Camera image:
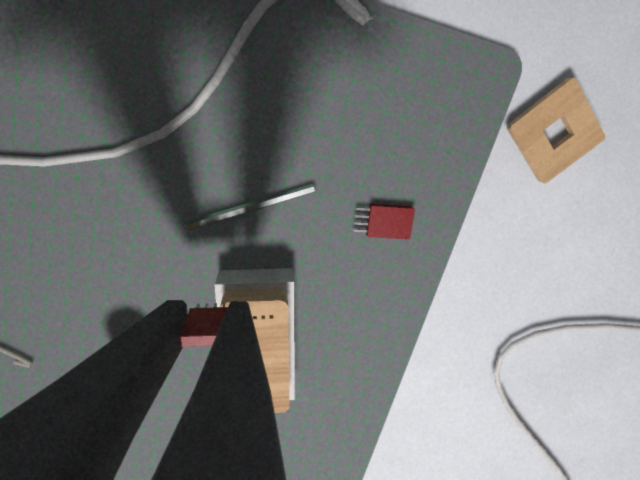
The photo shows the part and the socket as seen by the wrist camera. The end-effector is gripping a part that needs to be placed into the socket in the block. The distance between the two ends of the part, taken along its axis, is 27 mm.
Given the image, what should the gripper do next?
Shift the part 20.4 mm to the right and 3.3 mm away from the viewer. Then slide it straight in.
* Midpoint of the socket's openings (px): (259, 317)
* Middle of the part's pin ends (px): (211, 304)
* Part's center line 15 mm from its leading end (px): (206, 323)
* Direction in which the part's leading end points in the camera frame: [-0.12, -0.34, 0.93]
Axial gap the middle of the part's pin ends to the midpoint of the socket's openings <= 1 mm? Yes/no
Yes
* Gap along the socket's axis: 0.3 mm
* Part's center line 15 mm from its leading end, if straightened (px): (206, 323)
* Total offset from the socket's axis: 20.6 mm
